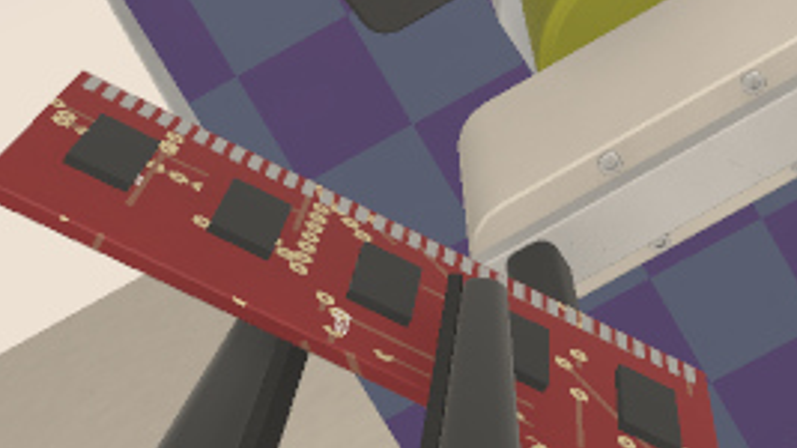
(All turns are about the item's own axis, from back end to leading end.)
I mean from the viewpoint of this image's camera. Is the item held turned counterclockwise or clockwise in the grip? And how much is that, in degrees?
clockwise, 28°

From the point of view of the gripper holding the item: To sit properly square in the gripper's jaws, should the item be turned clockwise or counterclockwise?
counterclockwise

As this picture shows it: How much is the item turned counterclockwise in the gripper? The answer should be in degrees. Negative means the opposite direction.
-28
